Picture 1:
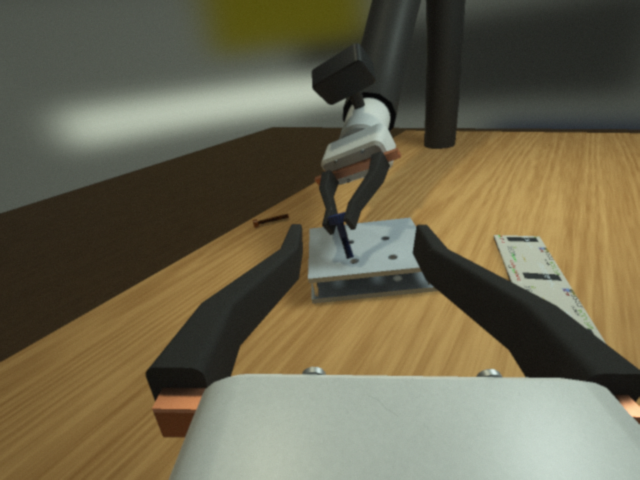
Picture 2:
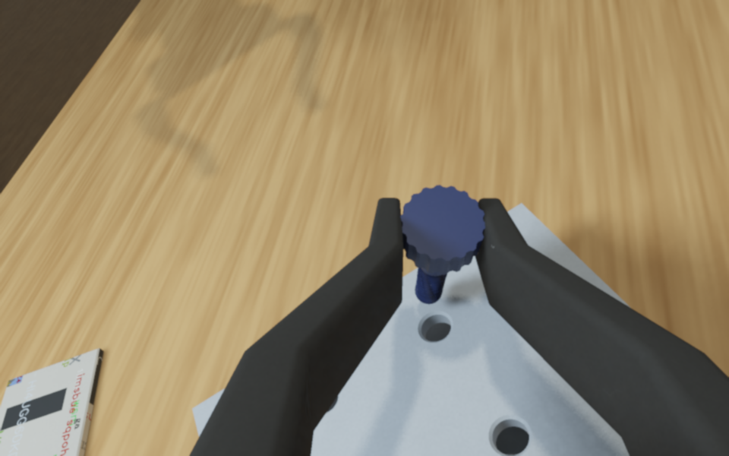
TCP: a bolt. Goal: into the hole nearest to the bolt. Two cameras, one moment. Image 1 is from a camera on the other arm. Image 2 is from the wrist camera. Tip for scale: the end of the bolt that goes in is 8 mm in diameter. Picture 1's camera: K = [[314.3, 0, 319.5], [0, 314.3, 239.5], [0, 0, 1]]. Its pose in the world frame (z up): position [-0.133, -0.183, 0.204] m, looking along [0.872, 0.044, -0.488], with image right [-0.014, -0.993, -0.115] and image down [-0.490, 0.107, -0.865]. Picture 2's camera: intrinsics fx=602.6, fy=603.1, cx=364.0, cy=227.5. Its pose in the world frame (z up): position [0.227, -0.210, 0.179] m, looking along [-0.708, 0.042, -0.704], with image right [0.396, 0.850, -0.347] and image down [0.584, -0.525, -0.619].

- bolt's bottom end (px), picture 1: (350, 257)
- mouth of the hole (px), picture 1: (353, 260)
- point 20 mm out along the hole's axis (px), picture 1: (352, 243)
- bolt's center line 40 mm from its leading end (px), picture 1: (338, 217)
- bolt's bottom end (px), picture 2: (428, 291)
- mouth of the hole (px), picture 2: (435, 326)
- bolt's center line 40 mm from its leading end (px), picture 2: (441, 228)
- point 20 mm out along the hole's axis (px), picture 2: (415, 288)
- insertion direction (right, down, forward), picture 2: [0.35, 0.62, 0.70]
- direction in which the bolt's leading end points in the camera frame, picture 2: [0.02, 0.46, 0.89]
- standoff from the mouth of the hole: 8.0 mm
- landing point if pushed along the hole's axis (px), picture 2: (435, 306)
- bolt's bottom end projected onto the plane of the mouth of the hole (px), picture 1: (350, 264)

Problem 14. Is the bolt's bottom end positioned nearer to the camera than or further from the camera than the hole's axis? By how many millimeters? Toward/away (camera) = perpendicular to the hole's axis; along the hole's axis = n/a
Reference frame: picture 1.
nearer, 6.1 mm

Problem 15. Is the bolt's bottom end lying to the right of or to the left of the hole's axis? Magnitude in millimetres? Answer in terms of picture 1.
left, 3.1 mm

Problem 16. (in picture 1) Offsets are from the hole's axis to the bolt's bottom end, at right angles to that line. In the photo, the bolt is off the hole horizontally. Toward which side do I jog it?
The right side

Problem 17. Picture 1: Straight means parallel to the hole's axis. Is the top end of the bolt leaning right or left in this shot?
Left.

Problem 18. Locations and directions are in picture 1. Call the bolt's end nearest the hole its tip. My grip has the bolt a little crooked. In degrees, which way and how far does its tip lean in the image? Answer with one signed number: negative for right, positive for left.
-12°

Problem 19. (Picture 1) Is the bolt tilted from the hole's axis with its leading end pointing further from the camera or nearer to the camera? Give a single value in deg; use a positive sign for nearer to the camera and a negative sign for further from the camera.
21

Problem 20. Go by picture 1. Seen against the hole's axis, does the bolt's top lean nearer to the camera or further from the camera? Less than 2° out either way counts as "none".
further

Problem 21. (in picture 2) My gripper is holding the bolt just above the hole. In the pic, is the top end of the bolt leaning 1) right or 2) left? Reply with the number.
1

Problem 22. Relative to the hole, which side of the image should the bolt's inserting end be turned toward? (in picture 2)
Right
